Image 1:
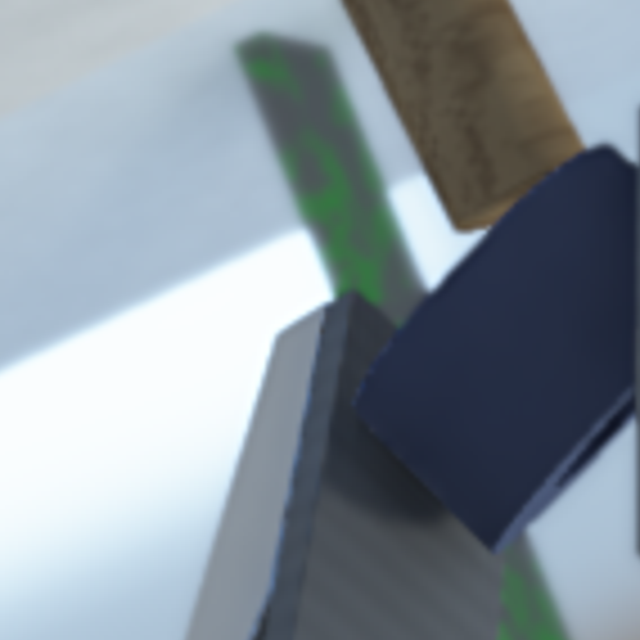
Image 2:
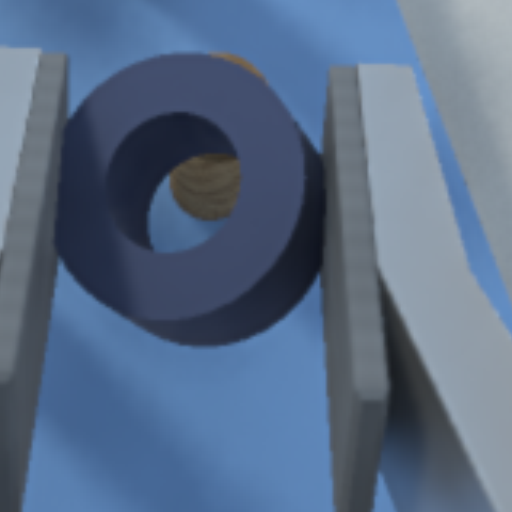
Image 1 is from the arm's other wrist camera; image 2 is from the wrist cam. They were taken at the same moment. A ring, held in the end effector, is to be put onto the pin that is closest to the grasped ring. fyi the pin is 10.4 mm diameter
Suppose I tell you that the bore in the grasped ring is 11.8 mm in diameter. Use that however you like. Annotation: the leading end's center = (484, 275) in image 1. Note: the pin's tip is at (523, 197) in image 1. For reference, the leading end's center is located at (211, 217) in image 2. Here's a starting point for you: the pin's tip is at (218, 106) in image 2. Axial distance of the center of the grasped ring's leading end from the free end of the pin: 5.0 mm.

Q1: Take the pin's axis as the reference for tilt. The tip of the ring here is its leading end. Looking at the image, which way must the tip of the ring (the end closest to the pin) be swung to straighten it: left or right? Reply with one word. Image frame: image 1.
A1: right

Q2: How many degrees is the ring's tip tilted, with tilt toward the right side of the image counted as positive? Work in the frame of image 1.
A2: -19.1°

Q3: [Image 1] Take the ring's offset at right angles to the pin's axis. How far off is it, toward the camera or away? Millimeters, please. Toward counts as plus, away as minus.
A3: +9.8 mm

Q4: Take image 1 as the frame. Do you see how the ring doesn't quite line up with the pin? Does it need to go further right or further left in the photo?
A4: It needs to go further right.

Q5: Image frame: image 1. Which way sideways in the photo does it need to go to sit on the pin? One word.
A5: right
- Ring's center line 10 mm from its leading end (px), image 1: (602, 391)
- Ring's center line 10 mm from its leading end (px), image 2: (178, 186)
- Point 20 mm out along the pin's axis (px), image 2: (224, 65)
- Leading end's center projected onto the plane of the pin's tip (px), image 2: (210, 223)
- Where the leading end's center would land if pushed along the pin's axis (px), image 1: (449, 202)

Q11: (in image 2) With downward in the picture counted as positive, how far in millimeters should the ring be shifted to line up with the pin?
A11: -10.7 mm

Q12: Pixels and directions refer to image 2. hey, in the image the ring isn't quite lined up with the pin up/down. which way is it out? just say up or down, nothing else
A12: down
